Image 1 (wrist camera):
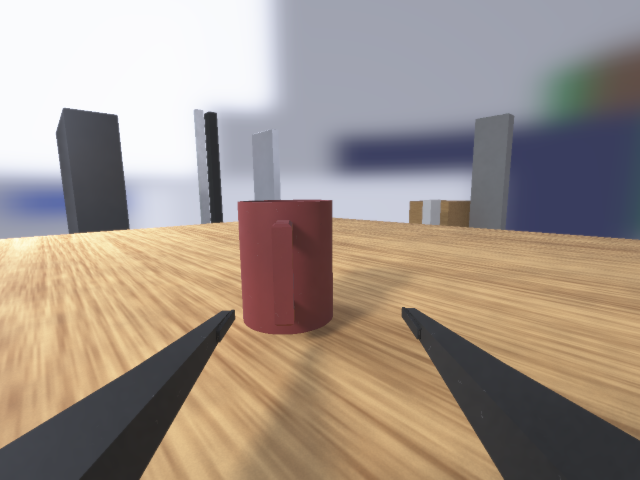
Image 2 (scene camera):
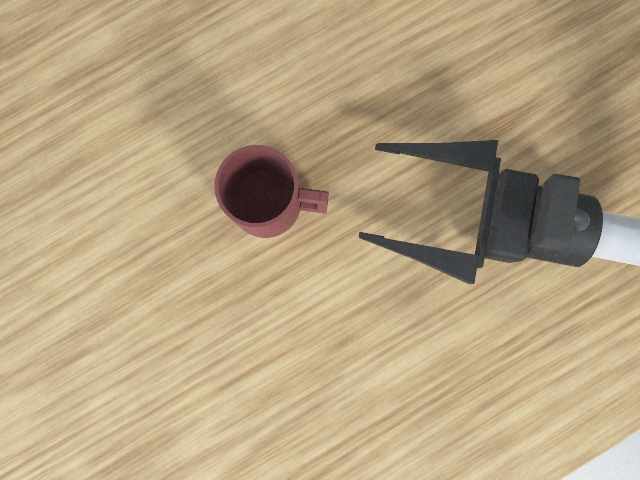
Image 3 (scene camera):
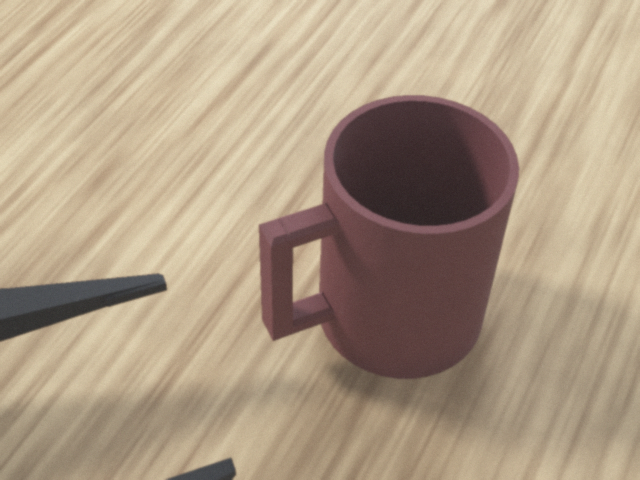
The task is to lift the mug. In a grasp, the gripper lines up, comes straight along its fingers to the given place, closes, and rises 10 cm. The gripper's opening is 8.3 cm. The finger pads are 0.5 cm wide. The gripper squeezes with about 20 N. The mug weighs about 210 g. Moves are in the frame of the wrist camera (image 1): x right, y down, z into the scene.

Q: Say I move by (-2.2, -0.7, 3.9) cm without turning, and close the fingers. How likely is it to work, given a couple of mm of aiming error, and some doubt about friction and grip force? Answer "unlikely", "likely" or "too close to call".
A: likely

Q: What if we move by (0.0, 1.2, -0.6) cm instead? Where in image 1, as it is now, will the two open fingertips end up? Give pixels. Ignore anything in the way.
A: (232, 341) and (404, 338)

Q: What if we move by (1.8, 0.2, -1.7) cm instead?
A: (265, 328) and (451, 325)

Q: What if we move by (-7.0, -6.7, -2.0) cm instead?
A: (63, 170) and (254, 168)

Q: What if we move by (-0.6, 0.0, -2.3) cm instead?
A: (207, 326) and (402, 324)

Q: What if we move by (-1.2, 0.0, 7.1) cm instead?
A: (245, 290) and (359, 289)

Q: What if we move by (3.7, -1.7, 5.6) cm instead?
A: (312, 269) and (434, 267)

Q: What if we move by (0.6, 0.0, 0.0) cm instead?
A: (246, 314) and (412, 311)
